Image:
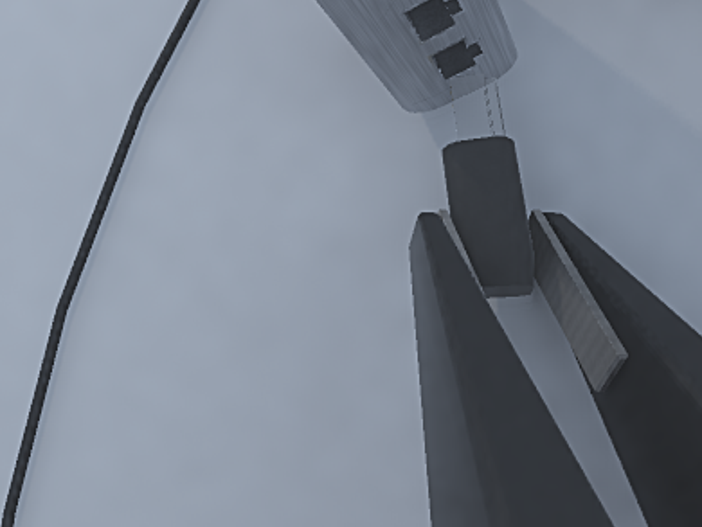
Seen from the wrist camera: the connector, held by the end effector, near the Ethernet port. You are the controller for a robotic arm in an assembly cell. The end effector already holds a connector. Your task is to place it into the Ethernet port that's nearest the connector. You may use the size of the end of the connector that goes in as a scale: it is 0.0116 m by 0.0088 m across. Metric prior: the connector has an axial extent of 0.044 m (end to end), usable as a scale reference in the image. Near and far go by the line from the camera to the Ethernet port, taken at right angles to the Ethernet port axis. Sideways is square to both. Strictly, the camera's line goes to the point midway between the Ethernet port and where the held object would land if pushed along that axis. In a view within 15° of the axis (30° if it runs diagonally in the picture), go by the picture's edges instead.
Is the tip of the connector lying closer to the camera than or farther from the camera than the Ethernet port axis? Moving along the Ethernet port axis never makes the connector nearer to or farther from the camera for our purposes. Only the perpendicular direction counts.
farther

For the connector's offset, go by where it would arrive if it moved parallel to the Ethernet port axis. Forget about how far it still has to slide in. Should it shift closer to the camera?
Yes

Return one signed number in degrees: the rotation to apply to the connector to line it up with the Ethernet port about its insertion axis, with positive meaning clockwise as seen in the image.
-10

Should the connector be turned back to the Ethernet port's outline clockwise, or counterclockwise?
counterclockwise

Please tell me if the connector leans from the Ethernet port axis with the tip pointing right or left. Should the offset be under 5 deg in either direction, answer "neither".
right

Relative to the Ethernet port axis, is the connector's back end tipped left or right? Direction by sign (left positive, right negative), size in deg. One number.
+16

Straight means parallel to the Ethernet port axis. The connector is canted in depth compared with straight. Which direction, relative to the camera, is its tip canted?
Toward the camera

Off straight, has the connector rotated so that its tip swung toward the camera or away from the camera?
Toward the camera

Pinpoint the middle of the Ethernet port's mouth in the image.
(454, 60)

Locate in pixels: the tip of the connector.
(467, 85)

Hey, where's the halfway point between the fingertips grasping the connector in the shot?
(482, 226)

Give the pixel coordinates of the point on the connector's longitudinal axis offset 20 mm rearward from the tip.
(480, 175)

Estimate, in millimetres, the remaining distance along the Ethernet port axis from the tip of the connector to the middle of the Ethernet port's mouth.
5.1 mm

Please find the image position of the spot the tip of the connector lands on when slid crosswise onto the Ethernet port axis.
(463, 79)

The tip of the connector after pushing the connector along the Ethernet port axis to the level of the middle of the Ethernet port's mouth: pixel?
(457, 67)
